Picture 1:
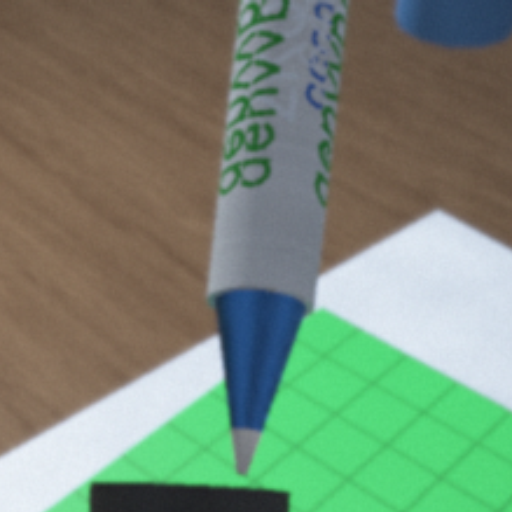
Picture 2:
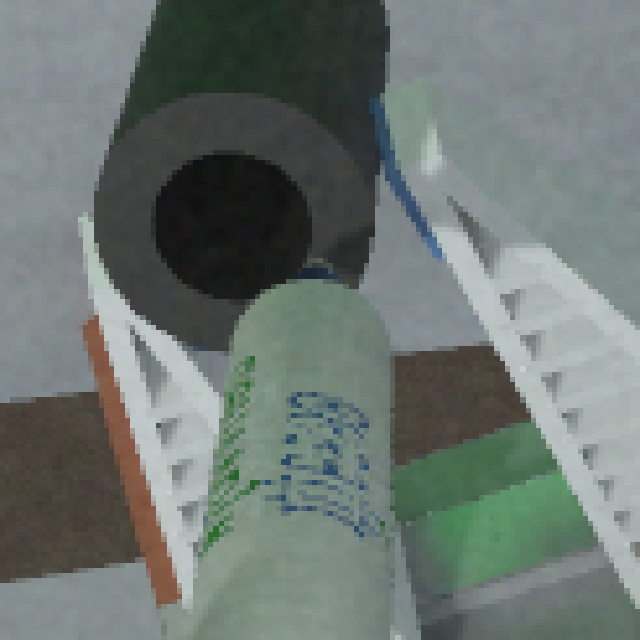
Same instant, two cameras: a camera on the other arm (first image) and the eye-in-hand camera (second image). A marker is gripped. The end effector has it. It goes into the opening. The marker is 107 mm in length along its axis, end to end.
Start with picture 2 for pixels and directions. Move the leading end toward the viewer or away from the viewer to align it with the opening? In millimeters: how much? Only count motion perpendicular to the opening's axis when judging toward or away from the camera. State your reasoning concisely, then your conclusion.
Picture 2: leading end at [318, 264], opening at [232, 228]
Picture 1: leading end at [241, 474], opening at [189, 487]
Let g be the gap along the axis, d the offset away from picture 2's camera, and s the offset to the right in picture 2
s ≈ 7.6 mm
In picture 2 it looks 1.4 mm out along the axis: 0.43 g + 0.9 d - 0.04 s = 1.4
In picture 1 it looks 1.7 mm out along the axis: 1.0 g + 0.03 d + 0.02 s = 1.7
Solving: g = 1.5 mm, d = 1.2 mm
So: 1.2 mm toward
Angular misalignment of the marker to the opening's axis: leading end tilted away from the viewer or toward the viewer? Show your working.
Leading end at [318, 264]
50 mm back along its center line: [296, 543]
If it were straight, that would be at [274, 606]
The difference has a component of 63.6 px toward the viewer
At about 12.65 px/mm, that's 63.6 / 12.65 = 5.0 mm
Its rear end leans asin(5.0 / 50) = 6° that way, so its leading end points away from the viewer
So: away
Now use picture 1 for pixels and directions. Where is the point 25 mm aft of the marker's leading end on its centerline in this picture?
[265, 257]
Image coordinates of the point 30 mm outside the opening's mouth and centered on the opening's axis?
[201, 231]
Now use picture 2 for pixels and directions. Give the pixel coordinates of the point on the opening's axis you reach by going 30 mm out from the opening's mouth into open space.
[195, 406]
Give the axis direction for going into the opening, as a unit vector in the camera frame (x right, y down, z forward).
[0.08, -0.63, 0.77]
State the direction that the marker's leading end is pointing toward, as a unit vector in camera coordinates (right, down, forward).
[0.05, -0.55, 0.83]
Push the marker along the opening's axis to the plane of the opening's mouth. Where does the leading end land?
[319, 256]
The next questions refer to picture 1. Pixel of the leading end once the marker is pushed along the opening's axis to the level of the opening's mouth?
[240, 488]
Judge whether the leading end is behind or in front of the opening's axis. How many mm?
5.0 mm in front
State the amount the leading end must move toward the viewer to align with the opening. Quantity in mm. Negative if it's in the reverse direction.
-5.0
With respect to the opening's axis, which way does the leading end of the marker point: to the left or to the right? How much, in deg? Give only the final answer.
4° left
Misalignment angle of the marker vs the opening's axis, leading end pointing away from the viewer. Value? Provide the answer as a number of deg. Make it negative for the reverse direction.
-5
